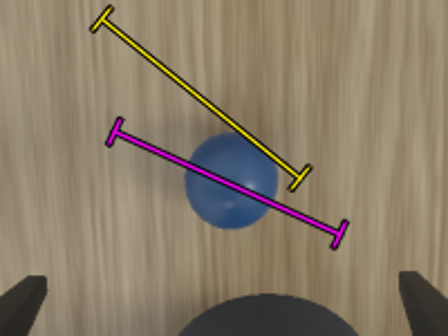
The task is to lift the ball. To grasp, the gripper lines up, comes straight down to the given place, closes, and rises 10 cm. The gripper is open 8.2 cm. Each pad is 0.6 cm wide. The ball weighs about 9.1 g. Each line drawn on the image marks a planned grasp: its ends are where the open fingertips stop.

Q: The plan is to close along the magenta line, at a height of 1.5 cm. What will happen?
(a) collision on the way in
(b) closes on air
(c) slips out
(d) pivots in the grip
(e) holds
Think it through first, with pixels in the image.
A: Open fingertips: (114, 131) and (339, 234)
Way in: clear.
The fingers overlap it by 1.6 cm from their tips.
Width at the pads: 3.0 cm
Once gripped, the pads press on it head-on.
Weight: about 9.1 g
Center of mass: (231, 179), 0.2 cm horizontally from the middle of where it's gripped
The pads can hold that.
Answer: e
